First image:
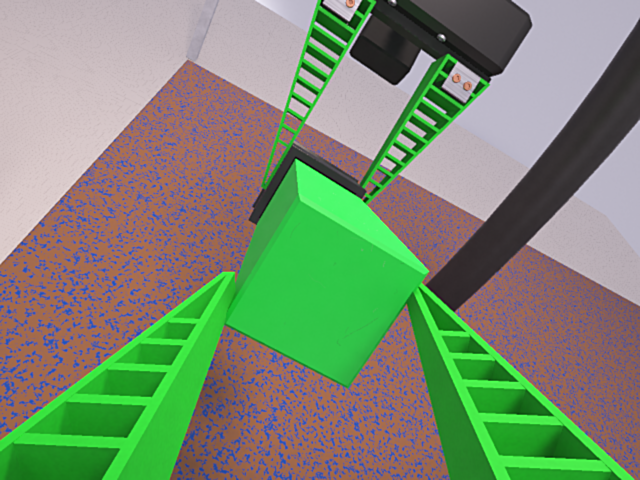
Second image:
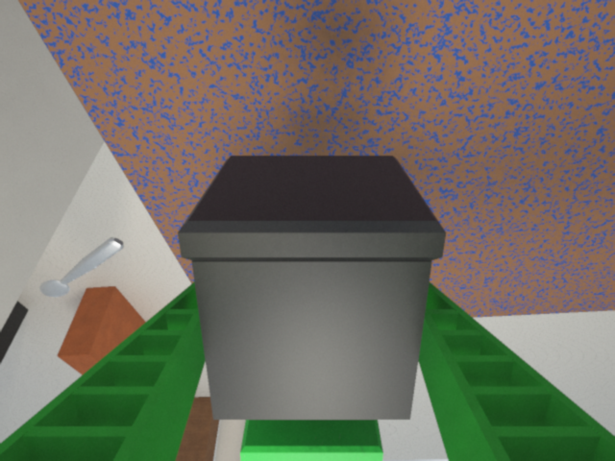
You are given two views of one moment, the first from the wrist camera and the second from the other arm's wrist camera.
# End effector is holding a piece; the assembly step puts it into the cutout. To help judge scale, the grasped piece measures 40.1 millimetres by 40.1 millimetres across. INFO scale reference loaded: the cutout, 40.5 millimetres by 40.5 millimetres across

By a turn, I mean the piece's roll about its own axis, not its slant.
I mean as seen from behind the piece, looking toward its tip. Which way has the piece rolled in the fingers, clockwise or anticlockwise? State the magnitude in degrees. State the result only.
clockwise, 29.0 degrees
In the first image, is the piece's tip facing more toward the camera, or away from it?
away
